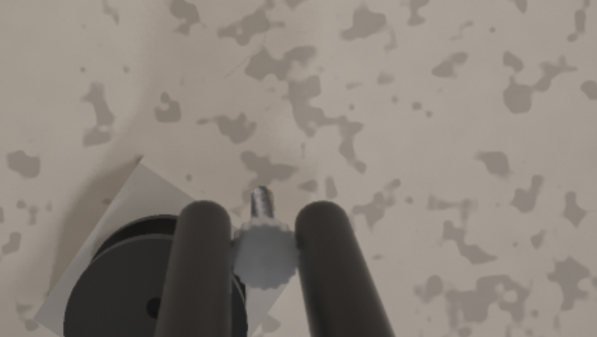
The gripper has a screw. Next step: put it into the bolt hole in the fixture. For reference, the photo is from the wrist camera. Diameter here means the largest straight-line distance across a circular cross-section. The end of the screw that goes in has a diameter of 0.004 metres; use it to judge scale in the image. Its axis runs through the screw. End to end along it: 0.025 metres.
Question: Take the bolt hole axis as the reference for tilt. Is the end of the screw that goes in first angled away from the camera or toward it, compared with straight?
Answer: toward

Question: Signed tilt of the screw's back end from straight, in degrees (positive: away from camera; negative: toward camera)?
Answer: +6°

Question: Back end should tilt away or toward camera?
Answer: toward

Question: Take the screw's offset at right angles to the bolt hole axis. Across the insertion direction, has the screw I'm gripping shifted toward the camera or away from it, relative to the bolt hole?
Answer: It has shifted toward the camera.

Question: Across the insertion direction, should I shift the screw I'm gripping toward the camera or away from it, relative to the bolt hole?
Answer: I should shift it away from the camera.

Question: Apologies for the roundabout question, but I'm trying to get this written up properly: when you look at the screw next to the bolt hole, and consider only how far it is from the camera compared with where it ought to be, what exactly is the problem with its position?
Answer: It's too close to the camera

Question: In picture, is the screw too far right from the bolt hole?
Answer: Yes
